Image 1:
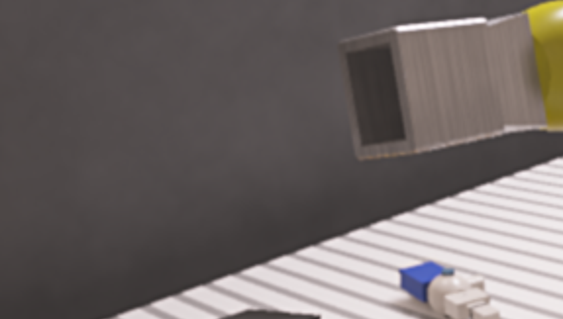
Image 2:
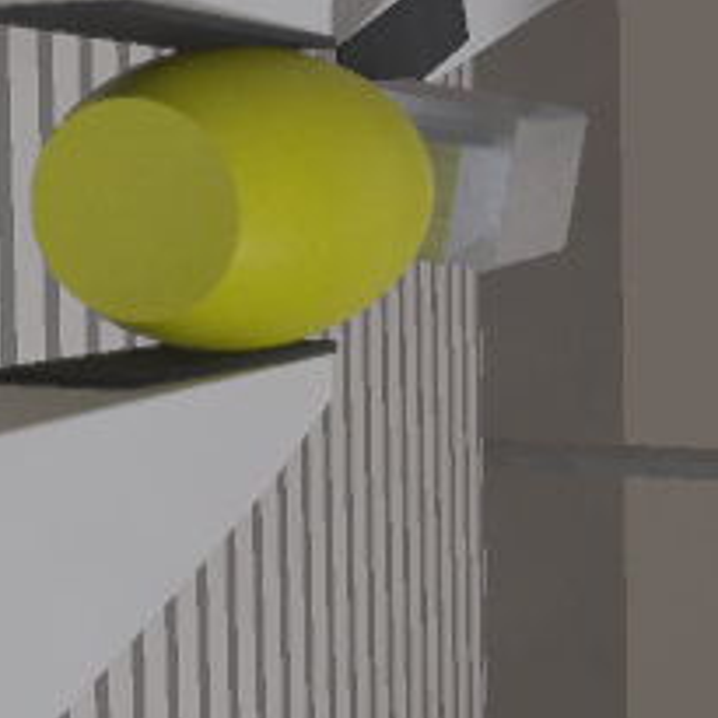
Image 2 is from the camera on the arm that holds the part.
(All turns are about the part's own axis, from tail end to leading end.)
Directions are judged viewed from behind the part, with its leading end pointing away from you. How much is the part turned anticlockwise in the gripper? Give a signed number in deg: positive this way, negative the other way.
-11
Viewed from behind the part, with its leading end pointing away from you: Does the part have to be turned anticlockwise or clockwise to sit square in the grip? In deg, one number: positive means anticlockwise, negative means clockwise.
11
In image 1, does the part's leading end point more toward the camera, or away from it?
Toward
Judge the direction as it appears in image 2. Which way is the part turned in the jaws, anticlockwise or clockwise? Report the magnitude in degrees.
11 degrees clockwise
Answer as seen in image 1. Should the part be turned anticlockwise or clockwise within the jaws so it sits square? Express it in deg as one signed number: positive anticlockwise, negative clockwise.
-11
